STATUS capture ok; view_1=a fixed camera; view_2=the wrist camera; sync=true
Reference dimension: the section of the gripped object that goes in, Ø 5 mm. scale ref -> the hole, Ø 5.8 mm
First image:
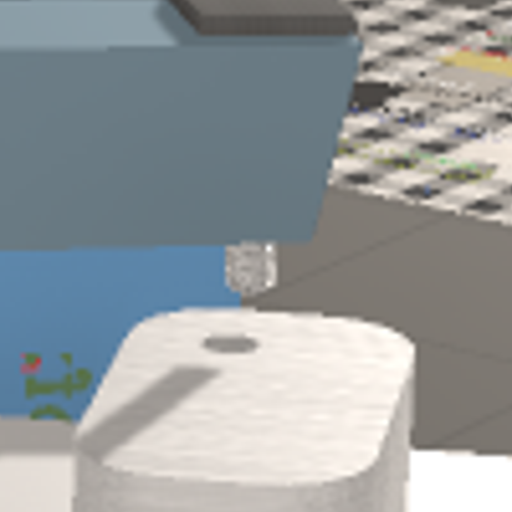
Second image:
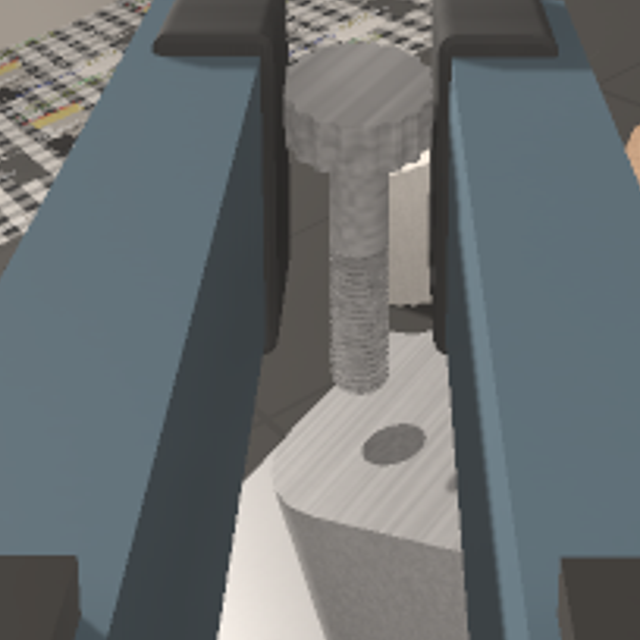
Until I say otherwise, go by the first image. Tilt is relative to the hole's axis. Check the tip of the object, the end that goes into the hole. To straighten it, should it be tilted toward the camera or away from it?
Toward the camera
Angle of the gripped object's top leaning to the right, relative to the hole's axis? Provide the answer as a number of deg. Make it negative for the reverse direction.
-4
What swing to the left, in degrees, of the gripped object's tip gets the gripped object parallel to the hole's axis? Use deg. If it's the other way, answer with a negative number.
4
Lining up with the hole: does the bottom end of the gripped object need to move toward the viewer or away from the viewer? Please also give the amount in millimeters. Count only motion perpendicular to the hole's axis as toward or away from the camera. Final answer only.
toward, 3 mm
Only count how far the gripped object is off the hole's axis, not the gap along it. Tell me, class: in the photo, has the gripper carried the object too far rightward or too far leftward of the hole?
It has carried it too far rightward.
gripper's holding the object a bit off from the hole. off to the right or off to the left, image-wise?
to the right
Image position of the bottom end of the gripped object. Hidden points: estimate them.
x=251, y=281
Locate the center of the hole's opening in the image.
x=230, y=343
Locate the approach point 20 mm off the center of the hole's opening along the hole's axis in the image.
x=237, y=149
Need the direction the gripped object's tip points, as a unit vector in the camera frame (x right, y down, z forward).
[0.06, 0.79, 0.61]
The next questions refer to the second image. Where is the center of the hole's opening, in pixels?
x=393, y=444
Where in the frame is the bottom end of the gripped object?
x=360, y=376
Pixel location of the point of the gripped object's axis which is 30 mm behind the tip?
x=358, y=92
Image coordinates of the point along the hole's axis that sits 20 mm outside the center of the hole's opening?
x=335, y=247
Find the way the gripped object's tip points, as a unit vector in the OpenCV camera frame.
[-0.02, 0.82, 0.57]
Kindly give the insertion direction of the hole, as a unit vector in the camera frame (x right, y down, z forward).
[0.24, 0.89, 0.39]
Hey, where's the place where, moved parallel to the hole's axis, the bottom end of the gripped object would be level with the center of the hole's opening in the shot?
x=376, y=429
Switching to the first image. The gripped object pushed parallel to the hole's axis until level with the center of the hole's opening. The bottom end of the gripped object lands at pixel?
x=249, y=335
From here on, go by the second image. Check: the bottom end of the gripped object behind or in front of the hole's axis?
behind
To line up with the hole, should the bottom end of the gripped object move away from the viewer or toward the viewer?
toward
